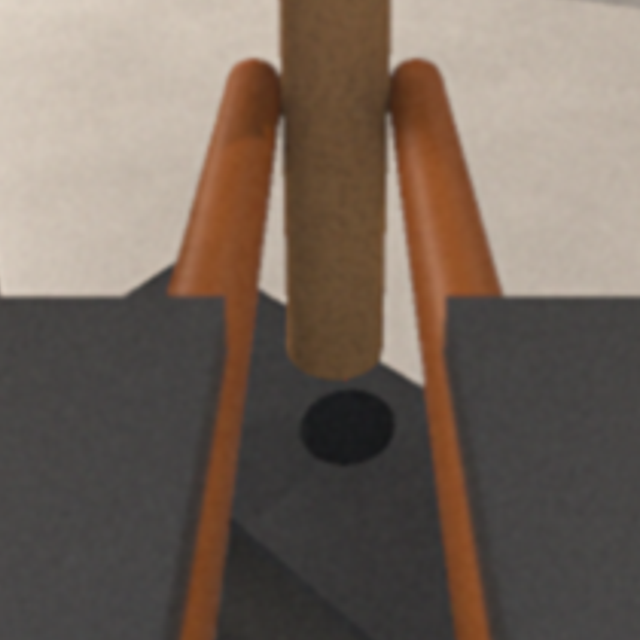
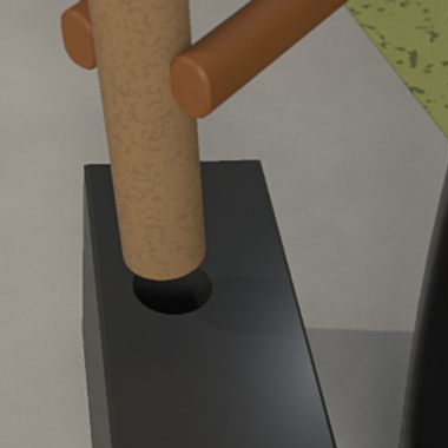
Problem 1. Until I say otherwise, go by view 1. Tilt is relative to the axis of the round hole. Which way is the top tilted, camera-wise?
Away from the camera.

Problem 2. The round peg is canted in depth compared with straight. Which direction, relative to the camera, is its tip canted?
Toward the camera

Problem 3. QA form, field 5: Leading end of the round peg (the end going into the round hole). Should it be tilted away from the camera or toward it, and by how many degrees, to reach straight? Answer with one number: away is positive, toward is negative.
4°

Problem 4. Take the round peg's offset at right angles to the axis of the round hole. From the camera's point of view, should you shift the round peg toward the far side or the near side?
The near side

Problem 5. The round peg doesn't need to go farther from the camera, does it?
No, it doesn't.

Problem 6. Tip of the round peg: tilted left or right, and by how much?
Left by 6°

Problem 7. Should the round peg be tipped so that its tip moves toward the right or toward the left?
Its tip should move toward the right.
